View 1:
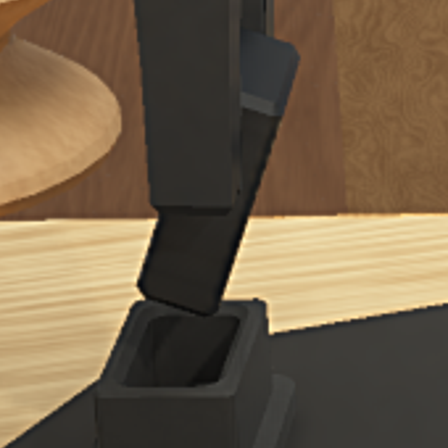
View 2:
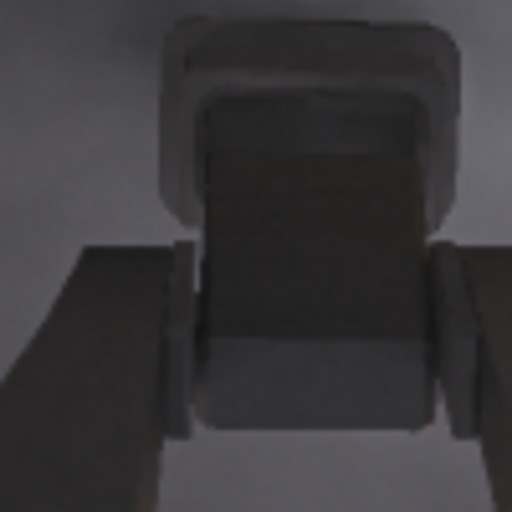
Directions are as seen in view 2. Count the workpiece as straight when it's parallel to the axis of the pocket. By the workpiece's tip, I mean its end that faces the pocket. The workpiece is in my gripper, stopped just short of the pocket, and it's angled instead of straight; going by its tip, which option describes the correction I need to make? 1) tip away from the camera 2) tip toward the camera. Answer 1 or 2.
1
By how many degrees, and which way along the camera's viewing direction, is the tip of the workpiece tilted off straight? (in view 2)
21° toward the camera
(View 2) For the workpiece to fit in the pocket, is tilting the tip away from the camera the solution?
Yes
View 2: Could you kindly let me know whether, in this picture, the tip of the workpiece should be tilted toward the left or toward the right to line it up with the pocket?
The tip should be tilted toward the left.
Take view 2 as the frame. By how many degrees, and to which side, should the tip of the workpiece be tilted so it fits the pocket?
4° to the left
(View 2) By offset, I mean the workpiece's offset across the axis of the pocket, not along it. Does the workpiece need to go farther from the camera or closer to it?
Closer to the camera, by 0.8 mm.
